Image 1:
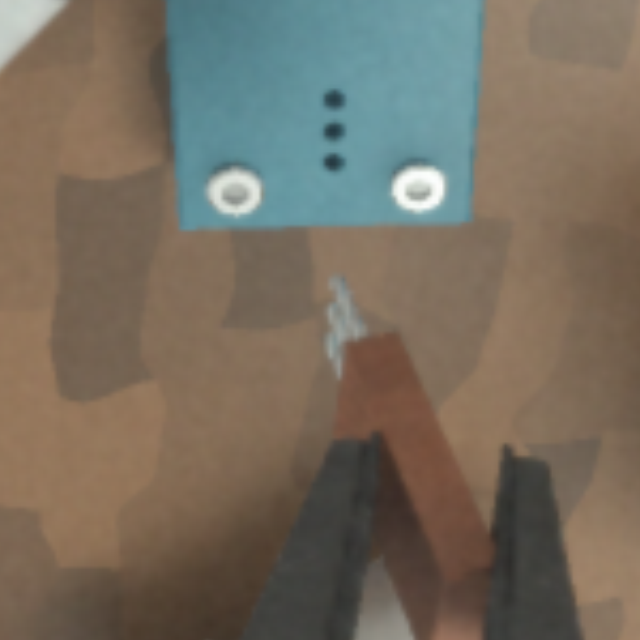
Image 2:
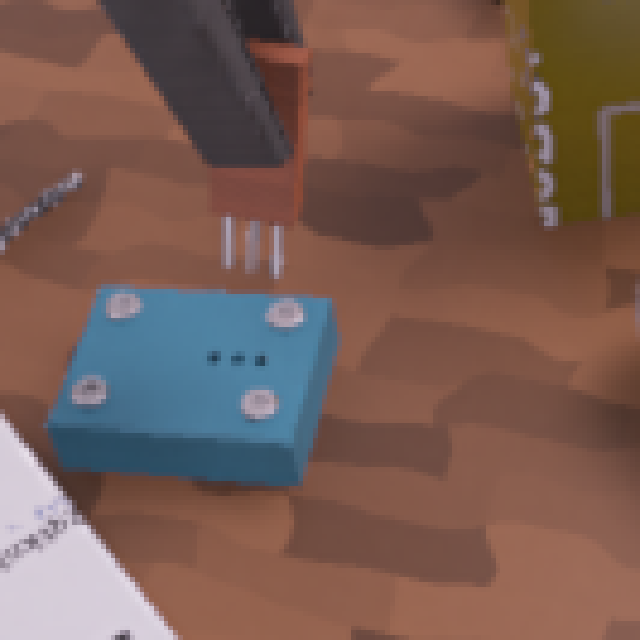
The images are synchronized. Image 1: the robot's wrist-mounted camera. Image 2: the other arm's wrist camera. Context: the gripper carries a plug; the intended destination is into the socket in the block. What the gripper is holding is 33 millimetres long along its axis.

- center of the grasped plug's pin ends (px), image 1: [333, 309]
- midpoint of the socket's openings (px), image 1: [333, 132]
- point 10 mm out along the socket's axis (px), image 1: [339, 192]
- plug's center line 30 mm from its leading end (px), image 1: [451, 588]
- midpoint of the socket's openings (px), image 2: [237, 358]
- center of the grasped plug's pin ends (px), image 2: [252, 269]
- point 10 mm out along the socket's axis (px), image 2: [225, 309]
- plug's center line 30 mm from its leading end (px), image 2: [262, 69]
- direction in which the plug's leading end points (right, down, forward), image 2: [-0.10, 0.81, 0.57]
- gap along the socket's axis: 19.4 mm
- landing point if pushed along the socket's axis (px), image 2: [273, 366]
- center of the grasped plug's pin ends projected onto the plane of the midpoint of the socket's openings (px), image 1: [322, 183]
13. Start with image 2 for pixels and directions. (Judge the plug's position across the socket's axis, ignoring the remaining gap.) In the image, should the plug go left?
Yes
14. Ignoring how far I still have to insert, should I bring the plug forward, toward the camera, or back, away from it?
I should bring it back.
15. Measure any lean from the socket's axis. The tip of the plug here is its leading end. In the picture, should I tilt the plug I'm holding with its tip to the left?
No
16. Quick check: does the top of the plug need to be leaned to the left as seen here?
Yes.
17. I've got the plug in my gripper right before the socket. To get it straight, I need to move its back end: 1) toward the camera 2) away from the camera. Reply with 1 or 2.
1
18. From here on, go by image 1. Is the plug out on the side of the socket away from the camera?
Yes
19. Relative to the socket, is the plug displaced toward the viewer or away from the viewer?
Away from the viewer
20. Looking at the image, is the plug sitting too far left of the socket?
Yes
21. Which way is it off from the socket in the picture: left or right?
Left
